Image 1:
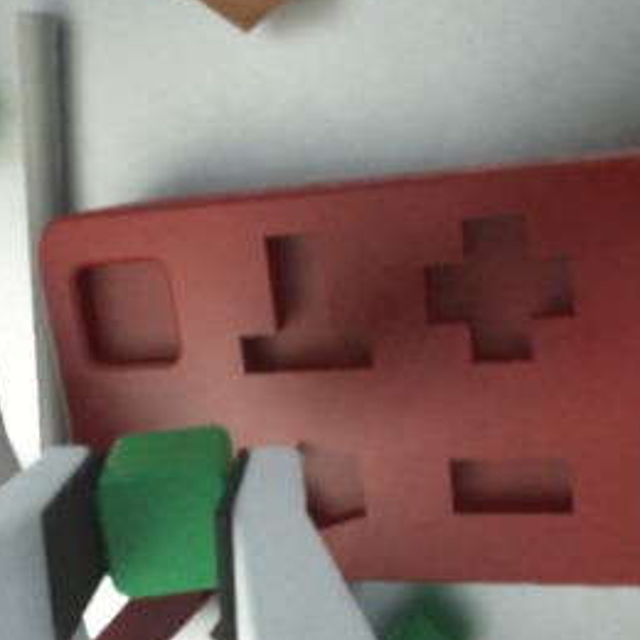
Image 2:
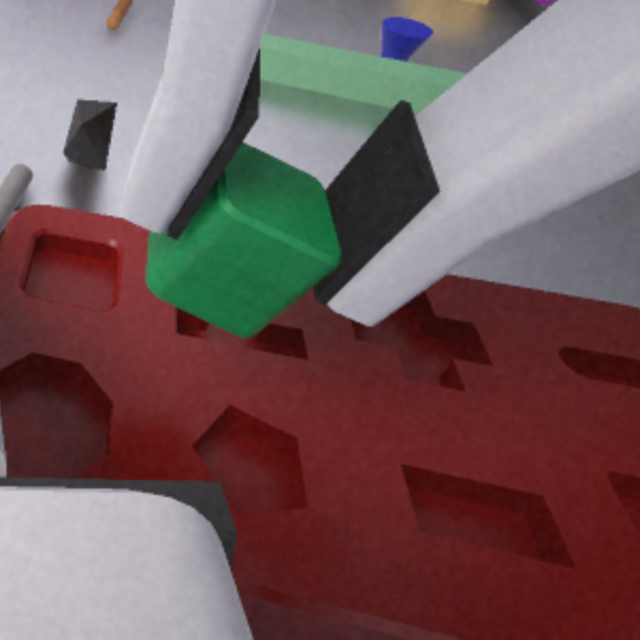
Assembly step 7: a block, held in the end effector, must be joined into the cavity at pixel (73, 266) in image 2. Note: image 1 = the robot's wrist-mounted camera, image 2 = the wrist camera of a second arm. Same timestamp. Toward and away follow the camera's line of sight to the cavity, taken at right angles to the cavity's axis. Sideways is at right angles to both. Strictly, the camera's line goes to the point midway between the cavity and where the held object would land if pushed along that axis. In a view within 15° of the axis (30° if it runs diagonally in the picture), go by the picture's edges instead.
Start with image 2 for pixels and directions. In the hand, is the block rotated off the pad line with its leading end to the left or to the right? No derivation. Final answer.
Left
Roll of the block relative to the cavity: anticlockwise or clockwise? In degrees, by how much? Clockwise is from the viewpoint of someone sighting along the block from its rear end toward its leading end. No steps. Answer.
Clockwise, 1 deg
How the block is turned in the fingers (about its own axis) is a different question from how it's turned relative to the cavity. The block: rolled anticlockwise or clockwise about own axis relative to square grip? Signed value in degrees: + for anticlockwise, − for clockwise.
5
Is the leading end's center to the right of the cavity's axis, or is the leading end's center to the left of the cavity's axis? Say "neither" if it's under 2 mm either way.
Right
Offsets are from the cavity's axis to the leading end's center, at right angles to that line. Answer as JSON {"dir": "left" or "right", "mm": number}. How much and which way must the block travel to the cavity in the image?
{"dir": "left", "mm": 23}
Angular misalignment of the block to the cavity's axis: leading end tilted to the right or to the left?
Left
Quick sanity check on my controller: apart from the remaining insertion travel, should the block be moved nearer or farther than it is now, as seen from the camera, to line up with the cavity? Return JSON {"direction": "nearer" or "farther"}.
{"direction": "farther"}
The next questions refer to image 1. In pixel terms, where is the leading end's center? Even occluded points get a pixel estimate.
[179, 483]
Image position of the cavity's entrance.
[124, 315]
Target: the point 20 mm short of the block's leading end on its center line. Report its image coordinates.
[168, 531]
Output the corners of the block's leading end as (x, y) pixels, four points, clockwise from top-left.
[117, 439], [224, 426], [238, 525], [134, 537]
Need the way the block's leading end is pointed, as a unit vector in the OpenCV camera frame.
[-0.09, -0.26, 0.96]
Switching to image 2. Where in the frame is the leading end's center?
[196, 274]
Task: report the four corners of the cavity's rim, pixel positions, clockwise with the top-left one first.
[37, 228], [120, 243], [113, 310], [21, 291]
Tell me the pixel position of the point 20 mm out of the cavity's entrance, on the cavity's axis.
[81, 200]
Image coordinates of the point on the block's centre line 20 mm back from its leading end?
[273, 196]
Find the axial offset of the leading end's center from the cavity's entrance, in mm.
29 mm
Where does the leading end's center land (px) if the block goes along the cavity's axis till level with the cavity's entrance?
[165, 377]
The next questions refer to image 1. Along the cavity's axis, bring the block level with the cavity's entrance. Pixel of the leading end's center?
[242, 428]
